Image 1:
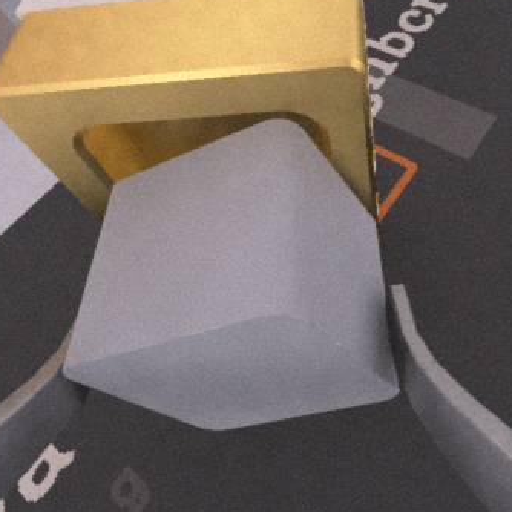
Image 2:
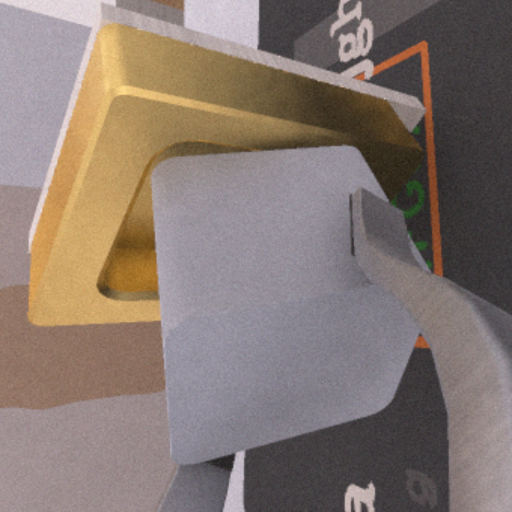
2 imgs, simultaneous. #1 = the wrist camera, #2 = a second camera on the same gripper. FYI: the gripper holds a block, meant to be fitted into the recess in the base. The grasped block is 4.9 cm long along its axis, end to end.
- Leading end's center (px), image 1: x=250, y=209
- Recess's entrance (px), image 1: x=222, y=191
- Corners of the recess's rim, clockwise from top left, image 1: x=66, y=132, x=316, y=113, x=341, y=236, x=160, y=244
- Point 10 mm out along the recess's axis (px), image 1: x=218, y=221
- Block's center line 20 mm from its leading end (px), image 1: x=247, y=270
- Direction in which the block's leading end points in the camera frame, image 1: [-0.03, -0.74, 0.67]
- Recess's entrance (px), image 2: x=234, y=233
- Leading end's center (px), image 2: x=258, y=228
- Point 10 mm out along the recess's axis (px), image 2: x=242, y=259
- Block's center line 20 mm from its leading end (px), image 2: x=273, y=279
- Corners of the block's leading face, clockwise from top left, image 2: x=149, y=157, x=365, y=143, x=334, y=277, x=160, y=306
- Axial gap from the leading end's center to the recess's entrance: 4.5 mm
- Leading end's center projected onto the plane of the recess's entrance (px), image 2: x=254, y=217
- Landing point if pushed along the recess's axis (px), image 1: x=252, y=196
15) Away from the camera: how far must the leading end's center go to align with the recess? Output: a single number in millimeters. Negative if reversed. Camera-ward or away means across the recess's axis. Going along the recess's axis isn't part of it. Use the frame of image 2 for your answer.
4.8
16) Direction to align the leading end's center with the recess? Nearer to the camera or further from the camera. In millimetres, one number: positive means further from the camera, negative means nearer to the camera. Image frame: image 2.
4.8
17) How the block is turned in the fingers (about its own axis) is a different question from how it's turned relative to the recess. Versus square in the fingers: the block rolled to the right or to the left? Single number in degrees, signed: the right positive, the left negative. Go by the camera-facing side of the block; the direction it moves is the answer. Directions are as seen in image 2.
-26.4
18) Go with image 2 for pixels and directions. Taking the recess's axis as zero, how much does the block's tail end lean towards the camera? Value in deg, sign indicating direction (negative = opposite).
6.3
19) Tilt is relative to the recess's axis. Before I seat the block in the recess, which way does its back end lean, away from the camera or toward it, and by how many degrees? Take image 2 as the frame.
Toward the camera, by 6.3 degrees.
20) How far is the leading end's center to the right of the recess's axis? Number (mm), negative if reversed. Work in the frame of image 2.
7.3
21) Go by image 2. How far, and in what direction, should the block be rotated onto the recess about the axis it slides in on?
19.6 degrees clockwise
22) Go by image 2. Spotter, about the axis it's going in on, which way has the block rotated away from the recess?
Counterclockwise
